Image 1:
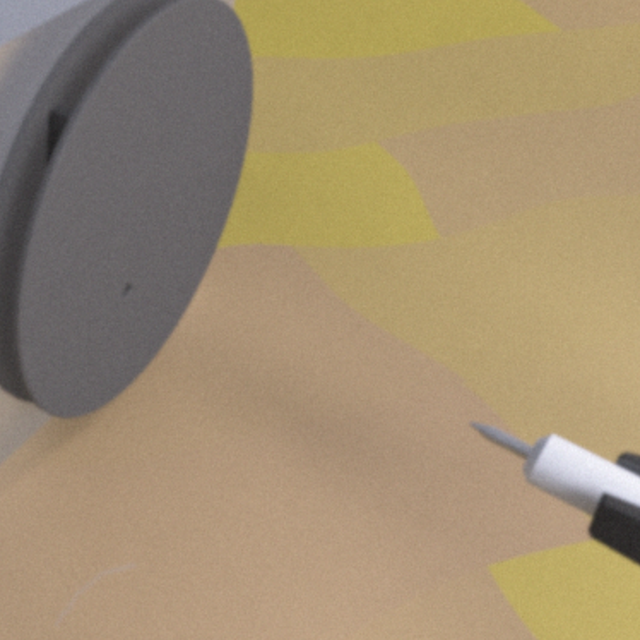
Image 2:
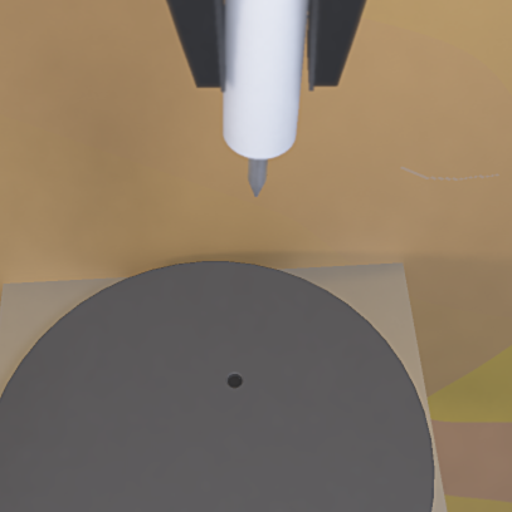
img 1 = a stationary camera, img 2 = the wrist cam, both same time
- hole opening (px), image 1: (127, 291)
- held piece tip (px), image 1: (469, 422)
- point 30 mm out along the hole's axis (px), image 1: (244, 341)
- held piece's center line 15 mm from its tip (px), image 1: (541, 459)
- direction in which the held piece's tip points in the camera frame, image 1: [-0.82, -0.45, 0.36]
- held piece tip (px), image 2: (256, 196)
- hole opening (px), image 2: (234, 379)
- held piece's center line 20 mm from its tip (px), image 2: (261, 105)
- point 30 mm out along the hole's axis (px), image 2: (231, 315)
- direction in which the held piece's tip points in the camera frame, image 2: [-0.04, 0.67, 0.74]
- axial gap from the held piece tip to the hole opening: 81.4 mm
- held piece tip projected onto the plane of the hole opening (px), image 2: (258, 411)
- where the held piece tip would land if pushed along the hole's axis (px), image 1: (118, 272)
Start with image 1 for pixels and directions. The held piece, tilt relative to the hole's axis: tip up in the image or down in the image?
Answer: up
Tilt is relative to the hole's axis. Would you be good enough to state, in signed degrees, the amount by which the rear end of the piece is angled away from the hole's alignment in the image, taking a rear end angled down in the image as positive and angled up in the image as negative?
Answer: +4.0°
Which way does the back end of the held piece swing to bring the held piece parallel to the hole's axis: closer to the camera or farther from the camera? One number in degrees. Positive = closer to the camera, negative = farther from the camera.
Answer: 0.0
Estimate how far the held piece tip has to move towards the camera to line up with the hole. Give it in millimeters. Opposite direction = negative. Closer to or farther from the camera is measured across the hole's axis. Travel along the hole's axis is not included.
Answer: -8.8
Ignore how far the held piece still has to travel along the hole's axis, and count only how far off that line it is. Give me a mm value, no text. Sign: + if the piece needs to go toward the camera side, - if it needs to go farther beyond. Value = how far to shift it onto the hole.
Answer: -8.8
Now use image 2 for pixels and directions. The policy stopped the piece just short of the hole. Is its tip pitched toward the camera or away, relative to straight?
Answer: Its tip is pitched toward the camera.
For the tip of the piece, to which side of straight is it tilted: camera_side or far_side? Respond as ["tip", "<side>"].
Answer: ["tip", "camera_side"]
